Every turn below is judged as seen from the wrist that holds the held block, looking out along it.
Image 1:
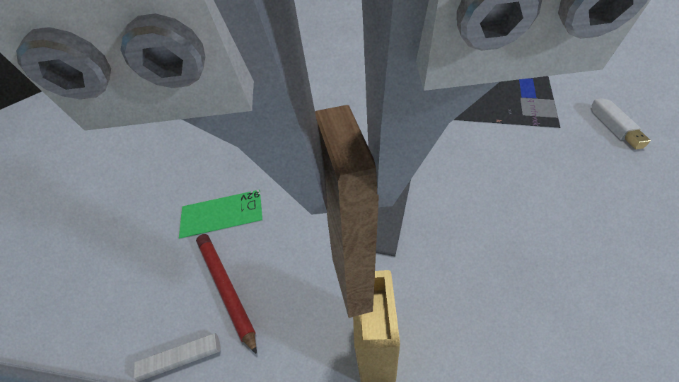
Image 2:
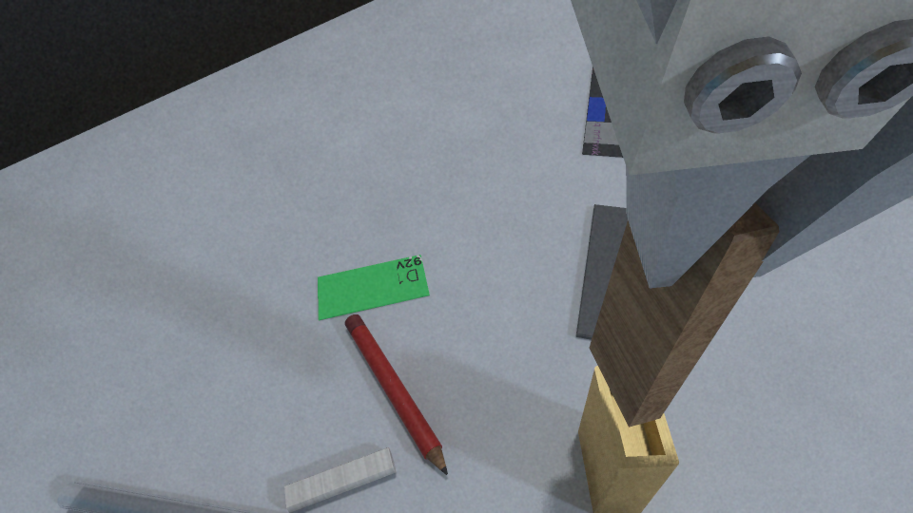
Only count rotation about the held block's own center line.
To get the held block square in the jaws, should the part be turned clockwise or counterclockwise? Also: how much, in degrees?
Clockwise, 11 degrees
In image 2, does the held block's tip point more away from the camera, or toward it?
Away
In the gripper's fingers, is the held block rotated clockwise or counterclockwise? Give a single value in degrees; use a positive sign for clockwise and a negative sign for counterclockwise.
-11
